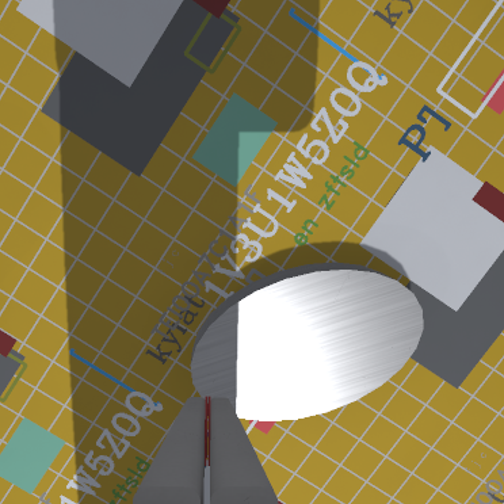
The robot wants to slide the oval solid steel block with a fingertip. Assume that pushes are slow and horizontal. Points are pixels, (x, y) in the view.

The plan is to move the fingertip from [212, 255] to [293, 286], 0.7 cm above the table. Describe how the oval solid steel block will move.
It slides, and turns clockwise by about 15° (seen from above).
